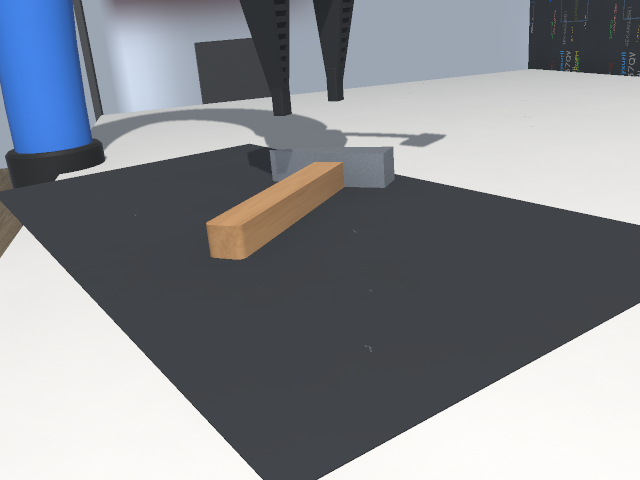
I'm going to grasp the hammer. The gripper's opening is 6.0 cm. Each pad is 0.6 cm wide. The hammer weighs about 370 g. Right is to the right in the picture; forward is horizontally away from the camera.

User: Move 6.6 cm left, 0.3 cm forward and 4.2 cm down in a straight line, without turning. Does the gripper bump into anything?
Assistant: No
